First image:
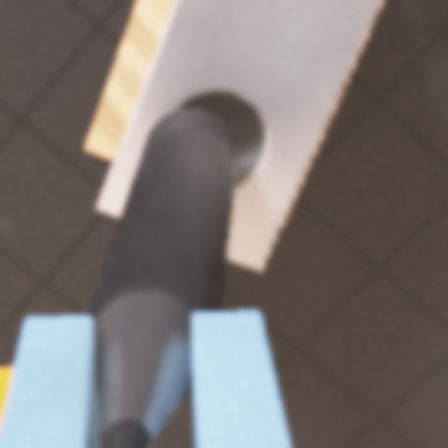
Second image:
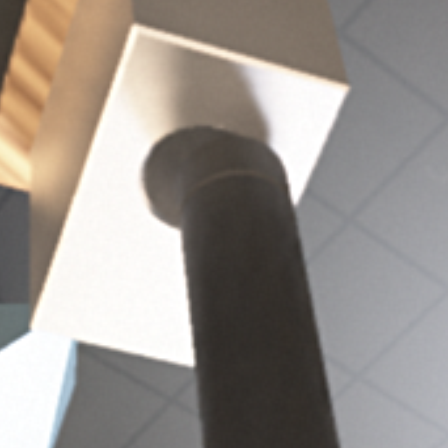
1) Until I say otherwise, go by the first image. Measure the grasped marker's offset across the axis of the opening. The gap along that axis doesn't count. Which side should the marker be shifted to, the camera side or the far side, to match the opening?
The camera side, 2.1 mm.
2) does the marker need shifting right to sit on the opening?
yes
